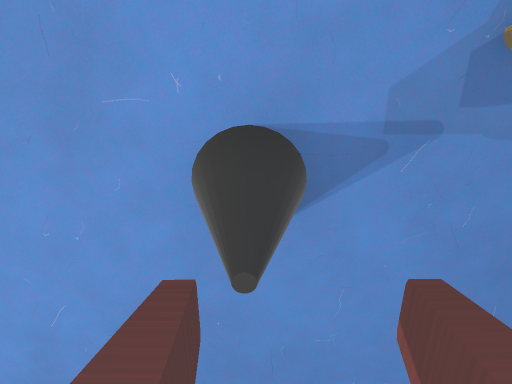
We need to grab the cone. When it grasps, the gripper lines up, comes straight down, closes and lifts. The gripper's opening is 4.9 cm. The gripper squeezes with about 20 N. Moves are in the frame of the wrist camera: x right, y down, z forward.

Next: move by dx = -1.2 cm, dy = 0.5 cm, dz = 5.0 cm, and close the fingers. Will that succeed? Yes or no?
No
